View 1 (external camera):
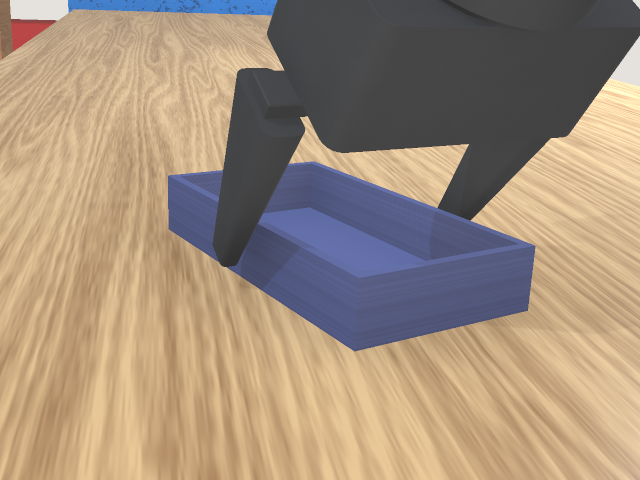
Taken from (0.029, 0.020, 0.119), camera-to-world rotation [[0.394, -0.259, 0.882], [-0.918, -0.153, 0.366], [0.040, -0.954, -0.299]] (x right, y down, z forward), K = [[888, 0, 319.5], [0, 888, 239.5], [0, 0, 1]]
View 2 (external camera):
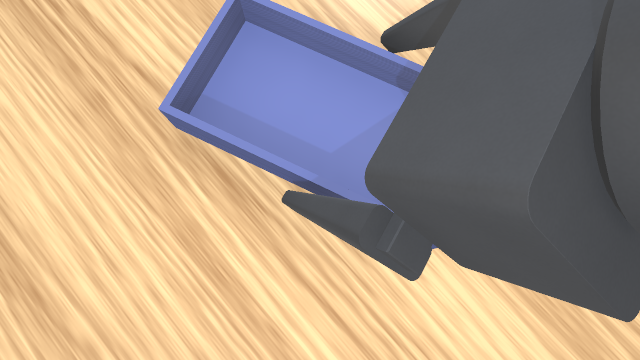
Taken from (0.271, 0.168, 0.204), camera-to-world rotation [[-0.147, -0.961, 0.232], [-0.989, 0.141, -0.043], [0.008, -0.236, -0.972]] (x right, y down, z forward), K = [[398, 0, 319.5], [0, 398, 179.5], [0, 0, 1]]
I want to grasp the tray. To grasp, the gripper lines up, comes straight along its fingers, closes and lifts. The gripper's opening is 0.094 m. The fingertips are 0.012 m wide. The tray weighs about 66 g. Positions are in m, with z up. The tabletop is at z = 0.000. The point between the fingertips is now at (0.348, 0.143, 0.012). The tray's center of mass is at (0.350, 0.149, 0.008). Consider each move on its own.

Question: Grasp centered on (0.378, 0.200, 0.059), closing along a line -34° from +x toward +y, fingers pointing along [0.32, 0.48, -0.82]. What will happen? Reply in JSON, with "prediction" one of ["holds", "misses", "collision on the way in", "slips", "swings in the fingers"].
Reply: {"prediction": "misses"}

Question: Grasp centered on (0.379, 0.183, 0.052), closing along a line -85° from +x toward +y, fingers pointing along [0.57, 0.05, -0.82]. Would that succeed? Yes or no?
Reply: No

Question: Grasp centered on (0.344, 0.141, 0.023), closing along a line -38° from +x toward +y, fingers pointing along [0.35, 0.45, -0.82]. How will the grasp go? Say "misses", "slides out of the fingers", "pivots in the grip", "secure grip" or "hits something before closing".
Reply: secure grip
